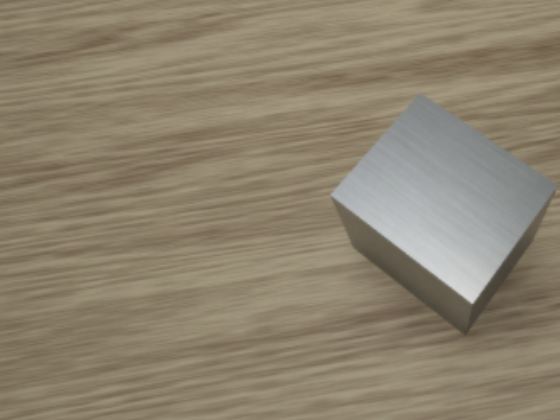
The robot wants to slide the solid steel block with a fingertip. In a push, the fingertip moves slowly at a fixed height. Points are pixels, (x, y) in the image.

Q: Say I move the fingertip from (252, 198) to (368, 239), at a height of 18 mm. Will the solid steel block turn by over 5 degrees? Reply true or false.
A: true
